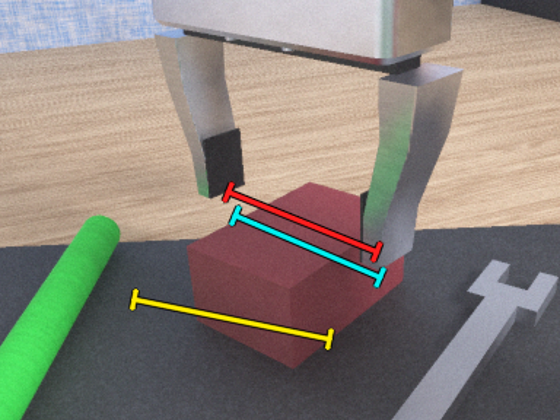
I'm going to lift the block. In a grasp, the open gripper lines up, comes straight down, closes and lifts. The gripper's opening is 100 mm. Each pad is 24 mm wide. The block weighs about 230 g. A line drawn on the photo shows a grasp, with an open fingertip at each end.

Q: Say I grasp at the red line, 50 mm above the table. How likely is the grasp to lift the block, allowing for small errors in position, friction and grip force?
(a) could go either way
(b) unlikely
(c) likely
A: b
